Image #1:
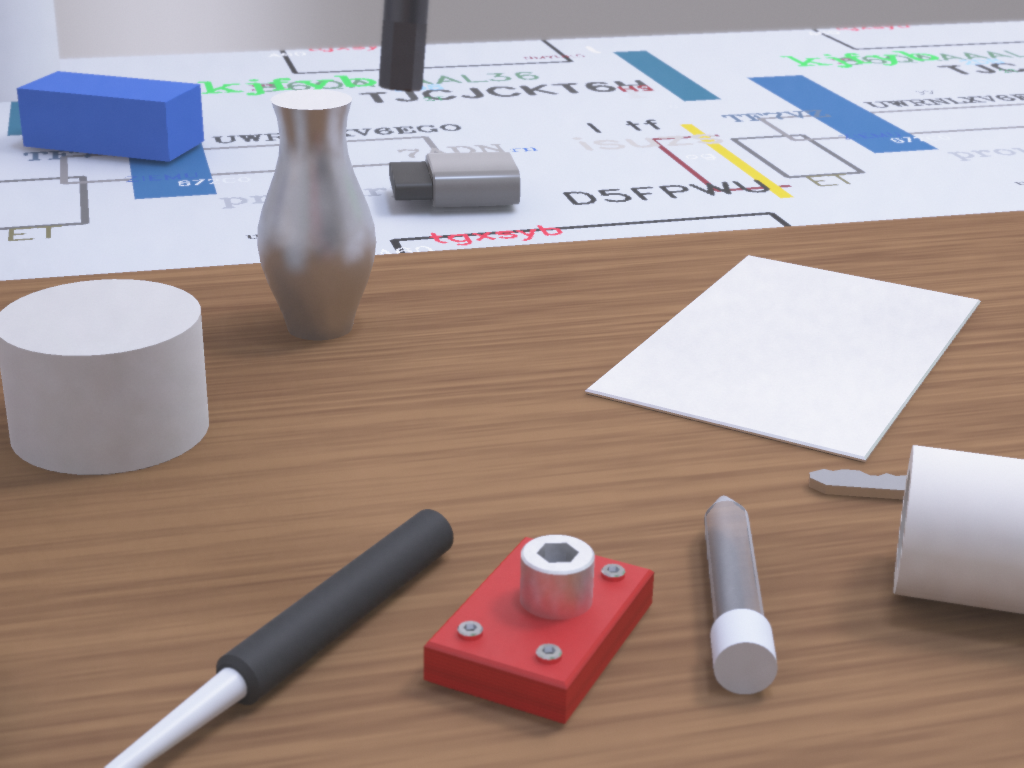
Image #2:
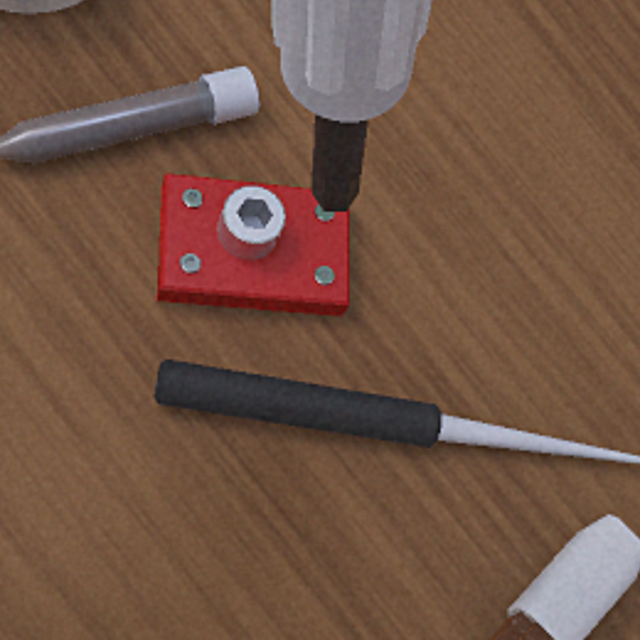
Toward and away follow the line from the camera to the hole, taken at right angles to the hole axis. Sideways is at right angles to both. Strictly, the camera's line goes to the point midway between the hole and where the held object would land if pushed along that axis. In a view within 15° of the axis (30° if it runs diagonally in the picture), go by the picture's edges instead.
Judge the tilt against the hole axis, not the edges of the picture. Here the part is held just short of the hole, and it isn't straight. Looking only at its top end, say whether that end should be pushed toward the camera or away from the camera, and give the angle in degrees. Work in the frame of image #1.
Toward the camera, 10°
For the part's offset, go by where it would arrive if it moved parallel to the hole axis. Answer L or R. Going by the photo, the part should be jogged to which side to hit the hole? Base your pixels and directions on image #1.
R
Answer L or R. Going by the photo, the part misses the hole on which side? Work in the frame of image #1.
L
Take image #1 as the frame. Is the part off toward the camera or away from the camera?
away from the camera
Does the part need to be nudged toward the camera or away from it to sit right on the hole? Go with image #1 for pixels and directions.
Toward it
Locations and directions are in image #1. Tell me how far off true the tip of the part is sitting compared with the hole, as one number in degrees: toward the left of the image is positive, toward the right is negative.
4°
